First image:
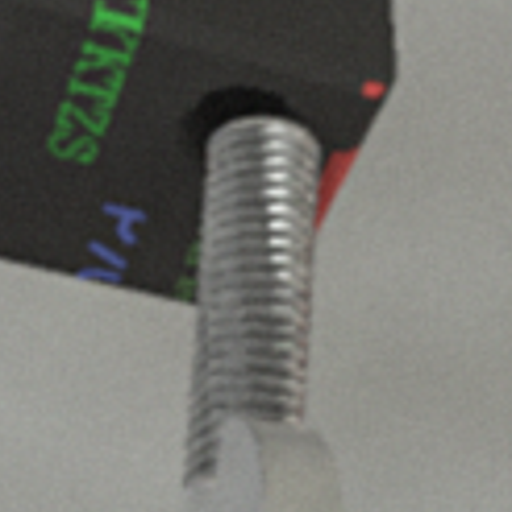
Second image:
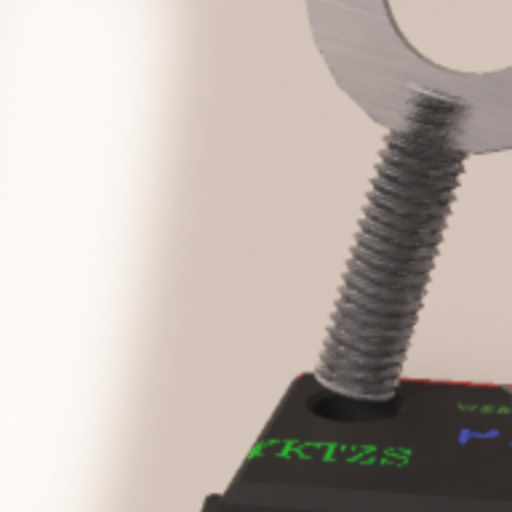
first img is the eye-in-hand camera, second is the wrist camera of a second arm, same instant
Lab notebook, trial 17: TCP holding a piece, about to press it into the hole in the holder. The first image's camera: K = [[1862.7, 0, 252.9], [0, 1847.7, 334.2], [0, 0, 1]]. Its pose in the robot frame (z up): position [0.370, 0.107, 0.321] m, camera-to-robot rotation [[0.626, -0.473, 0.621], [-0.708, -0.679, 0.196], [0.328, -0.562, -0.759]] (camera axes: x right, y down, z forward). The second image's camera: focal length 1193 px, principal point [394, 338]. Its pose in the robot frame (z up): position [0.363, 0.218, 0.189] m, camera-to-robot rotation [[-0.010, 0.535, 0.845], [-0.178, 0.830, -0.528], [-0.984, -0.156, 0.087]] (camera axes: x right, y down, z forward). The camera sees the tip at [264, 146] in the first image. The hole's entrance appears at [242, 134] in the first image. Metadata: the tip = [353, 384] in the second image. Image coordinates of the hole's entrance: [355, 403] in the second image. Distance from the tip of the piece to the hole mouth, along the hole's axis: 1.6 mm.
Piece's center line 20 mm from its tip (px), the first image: [251, 343]
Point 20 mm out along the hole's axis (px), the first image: [240, 293]
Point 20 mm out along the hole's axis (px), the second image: [357, 231]
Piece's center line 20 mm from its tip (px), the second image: [403, 220]
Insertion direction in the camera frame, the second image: [-0.02, 0.95, 0.31]
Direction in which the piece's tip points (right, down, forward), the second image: [-0.28, 0.91, 0.30]
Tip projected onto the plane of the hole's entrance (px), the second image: [353, 397]
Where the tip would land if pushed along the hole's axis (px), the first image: [264, 135]
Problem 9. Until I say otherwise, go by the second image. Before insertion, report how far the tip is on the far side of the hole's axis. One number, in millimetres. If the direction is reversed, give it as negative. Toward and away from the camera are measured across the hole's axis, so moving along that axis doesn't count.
2
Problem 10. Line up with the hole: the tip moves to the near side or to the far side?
Near side
